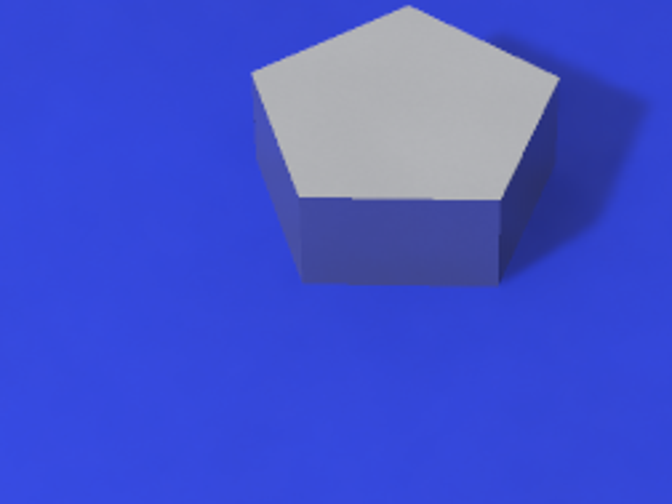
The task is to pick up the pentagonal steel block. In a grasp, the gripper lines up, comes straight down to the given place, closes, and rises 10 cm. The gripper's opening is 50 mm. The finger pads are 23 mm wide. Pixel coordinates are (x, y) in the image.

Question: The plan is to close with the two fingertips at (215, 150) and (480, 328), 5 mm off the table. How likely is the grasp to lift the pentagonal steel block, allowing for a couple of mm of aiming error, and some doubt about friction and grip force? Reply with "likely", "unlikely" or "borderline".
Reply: borderline
